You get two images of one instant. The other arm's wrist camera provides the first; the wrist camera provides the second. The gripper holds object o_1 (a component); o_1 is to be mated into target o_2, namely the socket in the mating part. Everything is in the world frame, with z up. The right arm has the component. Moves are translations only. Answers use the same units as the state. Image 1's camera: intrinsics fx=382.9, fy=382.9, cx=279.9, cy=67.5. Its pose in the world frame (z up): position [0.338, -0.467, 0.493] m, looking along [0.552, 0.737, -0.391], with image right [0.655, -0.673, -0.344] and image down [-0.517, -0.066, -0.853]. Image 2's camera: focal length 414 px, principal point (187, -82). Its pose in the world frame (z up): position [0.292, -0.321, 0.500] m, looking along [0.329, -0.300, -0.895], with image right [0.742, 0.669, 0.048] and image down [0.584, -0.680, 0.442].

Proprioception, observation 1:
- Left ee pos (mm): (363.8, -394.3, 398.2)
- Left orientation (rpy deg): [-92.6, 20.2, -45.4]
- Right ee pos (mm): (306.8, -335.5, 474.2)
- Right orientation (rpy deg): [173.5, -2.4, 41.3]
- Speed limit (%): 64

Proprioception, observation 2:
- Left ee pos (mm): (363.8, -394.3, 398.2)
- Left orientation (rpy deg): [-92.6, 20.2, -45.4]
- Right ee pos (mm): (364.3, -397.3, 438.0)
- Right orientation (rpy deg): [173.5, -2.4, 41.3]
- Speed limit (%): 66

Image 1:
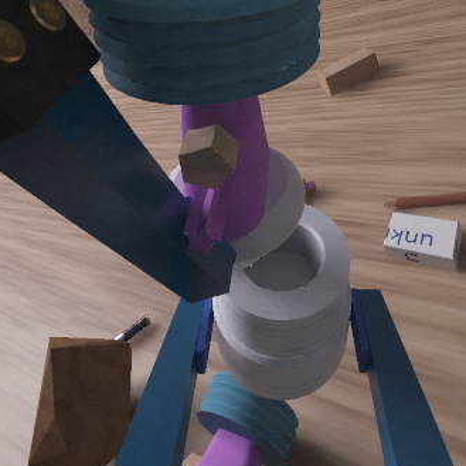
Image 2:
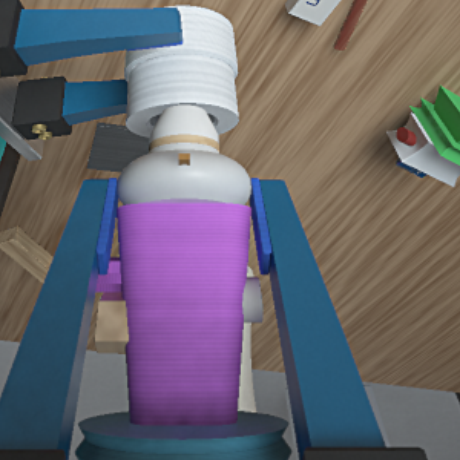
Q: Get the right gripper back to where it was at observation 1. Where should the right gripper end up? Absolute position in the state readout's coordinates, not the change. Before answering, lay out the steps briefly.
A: Now at (364.3, -397.3, 438.0)
Move by (-57.5, 61.8, 36.2)
x: 364.3 - 57.5 = 306.8
y: -397.3 + 61.8 = -335.5
z: 438.0 + 36.2 = 474.2
Answer: (306.8, -335.5, 474.2)
